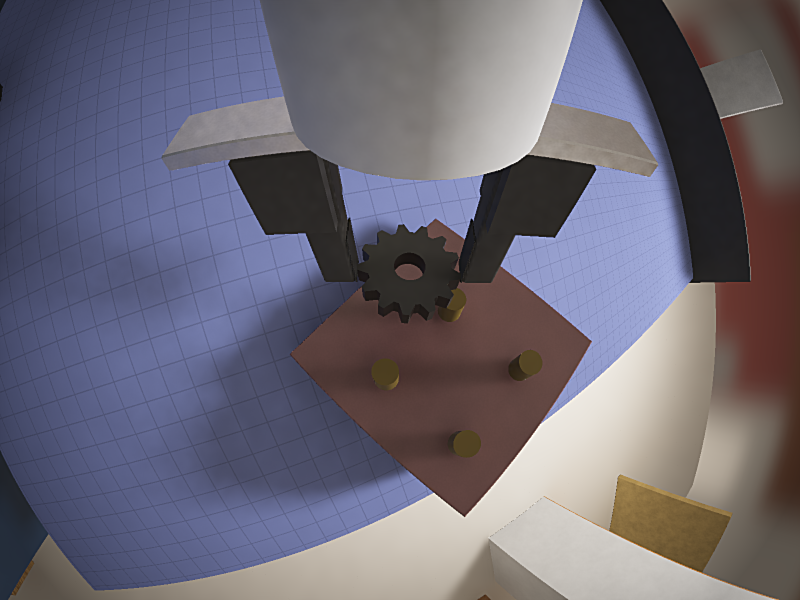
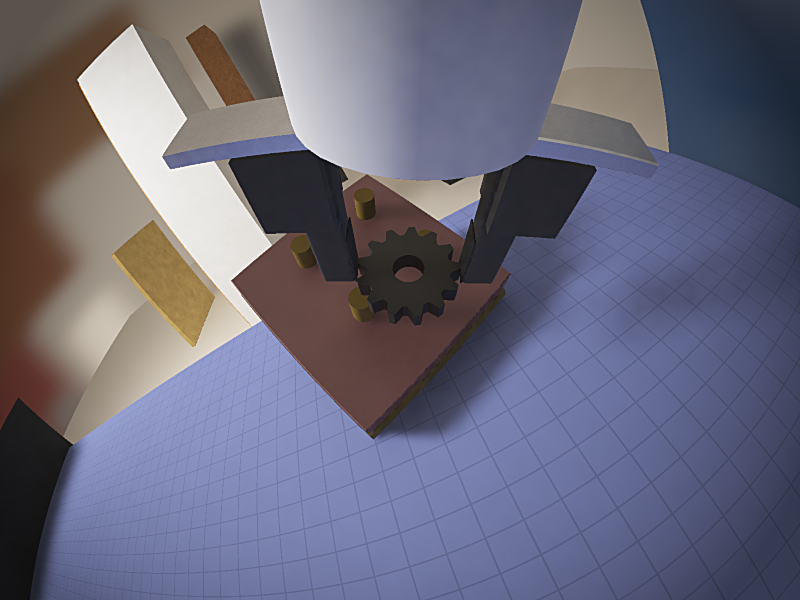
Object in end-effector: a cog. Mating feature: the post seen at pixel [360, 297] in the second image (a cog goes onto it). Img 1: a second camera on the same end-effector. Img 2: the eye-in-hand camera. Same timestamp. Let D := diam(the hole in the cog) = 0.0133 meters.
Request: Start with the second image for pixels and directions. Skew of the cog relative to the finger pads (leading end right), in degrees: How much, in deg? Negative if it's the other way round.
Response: 3

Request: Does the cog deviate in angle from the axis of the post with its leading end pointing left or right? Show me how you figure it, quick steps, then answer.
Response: Leading end at (408, 279)
10 mm back along its center line: (408, 267)
If it were straight, that would be at (409, 267)
The difference has a component of 1.0 px left
At about 2.4 px/mm, that's 1.0 / 2.4 = 0.4 mm
Its back end leans asin(0.4 / 10) = 2° that way, so its leading end points right
Final answer: right

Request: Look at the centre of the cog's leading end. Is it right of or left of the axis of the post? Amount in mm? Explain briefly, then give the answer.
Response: Leading end at (408, 279), post at (360, 297)
Gap along the axis ≈ 20.8 mm
Pushed straight on, it lands at (407, 300)
Its miss has a component of 46.9 px right
Scale that way ≈ 2.0 px/mm
Offset = 46.9 / 2.0 = 23.4 mm
Final answer: 23.4 mm right

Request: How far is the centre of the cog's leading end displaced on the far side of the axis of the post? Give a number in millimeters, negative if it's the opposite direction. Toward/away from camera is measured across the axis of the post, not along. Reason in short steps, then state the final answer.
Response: The second image: leading end at (408, 279), post at (360, 297)
The first image: leading end at (408, 276), post at (454, 298)
Let g be the gap along the axis, d the offset away from the second image's camera, and s the offset to the right in the second image
s ≈ 23.5 mm
In the second image it looks 2.7 mm out along the axis: 0.46 g + 0.88 d - 0.14 s = 2.7
In the first image it looks 1.7 mm out along the axis: 0.44 g - 0.78 d - 0.45 s = 1.7
Solving: g = 20.7 mm, d = -4.0 mm
Final answer: -4.0

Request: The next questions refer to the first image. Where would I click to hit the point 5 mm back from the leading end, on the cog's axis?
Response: (409, 271)

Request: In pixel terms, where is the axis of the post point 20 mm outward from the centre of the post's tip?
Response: (460, 280)

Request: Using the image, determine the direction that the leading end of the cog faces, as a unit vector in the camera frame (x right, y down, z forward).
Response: [-0.03, 0.41, 0.91]

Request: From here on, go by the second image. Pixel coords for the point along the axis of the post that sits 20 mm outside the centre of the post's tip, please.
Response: (355, 277)

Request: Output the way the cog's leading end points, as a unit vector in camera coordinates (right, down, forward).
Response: [0.06, 0.45, 0.89]

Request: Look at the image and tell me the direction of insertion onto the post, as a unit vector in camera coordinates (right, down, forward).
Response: [0.02, 0.45, 0.89]

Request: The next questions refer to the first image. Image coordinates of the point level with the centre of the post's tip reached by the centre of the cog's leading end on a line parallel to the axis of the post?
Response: (406, 296)
